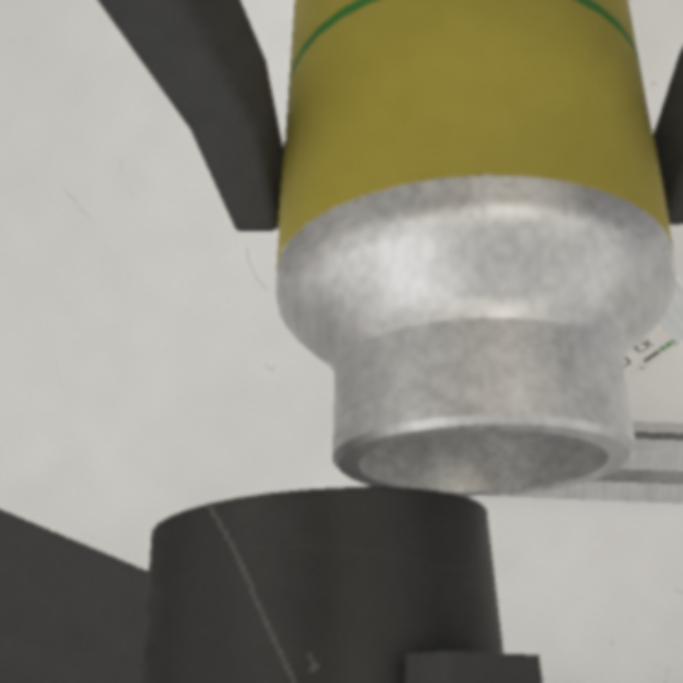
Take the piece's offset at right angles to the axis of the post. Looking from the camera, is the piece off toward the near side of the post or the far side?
Far side
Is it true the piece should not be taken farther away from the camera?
Yes
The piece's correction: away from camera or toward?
Toward the camera.
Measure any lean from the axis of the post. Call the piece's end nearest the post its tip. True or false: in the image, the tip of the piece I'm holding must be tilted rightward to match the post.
True
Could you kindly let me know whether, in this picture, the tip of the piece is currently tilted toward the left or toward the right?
The tip is tilted toward the left.
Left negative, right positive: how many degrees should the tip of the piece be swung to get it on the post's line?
4°
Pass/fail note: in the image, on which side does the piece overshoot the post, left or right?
Left
